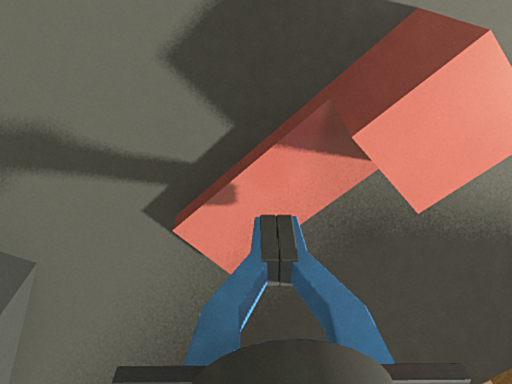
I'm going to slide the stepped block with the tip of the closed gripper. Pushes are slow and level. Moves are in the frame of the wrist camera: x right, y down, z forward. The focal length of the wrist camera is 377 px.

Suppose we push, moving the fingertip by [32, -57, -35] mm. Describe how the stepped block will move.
It slides, and turns clockwise by about 5° (seen from above).
